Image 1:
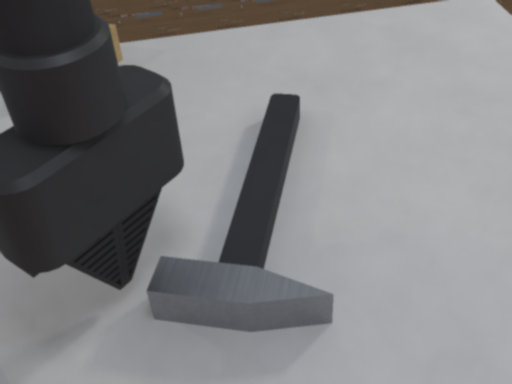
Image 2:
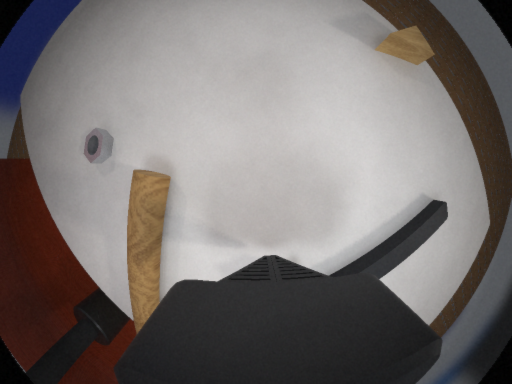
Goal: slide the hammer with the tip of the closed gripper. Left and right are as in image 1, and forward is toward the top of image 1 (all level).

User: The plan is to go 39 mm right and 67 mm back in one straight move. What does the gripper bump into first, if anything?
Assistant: The hammer
